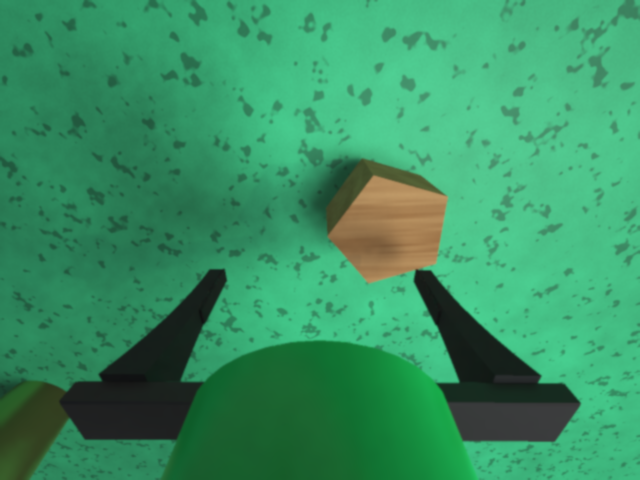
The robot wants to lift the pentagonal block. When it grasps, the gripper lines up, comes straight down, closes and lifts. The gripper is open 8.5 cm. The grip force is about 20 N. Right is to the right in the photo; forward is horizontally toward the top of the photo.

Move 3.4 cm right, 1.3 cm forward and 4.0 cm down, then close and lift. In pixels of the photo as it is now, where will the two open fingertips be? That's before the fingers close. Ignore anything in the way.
(304, 215) and (456, 215)

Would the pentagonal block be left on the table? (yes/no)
no

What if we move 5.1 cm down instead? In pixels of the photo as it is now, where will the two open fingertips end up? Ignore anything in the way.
(251, 226) and (389, 227)

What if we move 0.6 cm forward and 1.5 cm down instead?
(233, 247) and (407, 247)

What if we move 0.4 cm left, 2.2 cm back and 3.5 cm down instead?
(242, 271) and (383, 272)

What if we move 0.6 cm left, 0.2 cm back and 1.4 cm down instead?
(223, 260) and (393, 261)
